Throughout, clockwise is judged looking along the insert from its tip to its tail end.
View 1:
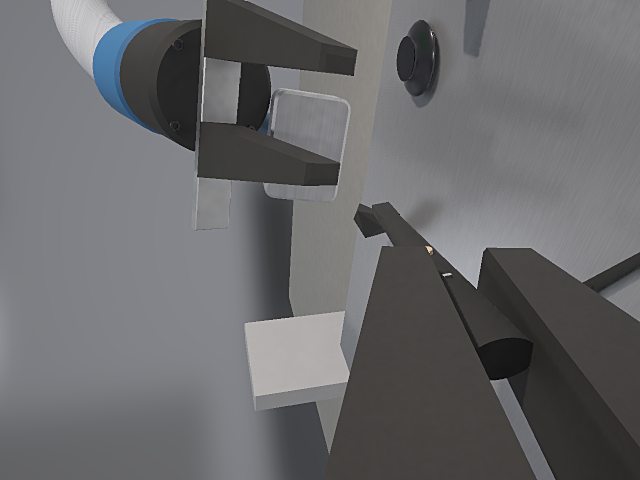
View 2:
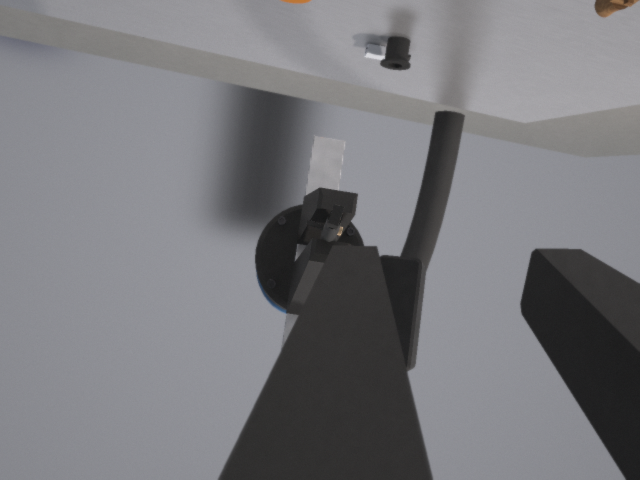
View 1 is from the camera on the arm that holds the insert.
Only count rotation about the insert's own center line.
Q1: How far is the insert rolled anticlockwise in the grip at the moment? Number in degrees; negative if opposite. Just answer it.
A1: -10
